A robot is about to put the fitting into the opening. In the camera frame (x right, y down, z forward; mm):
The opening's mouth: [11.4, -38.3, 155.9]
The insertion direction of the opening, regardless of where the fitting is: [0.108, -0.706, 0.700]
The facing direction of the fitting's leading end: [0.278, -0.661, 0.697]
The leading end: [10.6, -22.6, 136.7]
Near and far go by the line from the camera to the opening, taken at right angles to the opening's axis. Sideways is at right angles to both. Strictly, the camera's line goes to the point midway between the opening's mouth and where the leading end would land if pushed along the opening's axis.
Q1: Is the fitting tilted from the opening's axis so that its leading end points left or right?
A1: right
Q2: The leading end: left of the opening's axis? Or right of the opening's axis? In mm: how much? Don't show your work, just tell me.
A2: right, 1.8 mm
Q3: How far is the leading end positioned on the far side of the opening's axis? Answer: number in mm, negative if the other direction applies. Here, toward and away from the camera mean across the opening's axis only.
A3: -2.7
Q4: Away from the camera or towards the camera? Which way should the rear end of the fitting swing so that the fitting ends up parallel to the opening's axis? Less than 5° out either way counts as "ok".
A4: ok
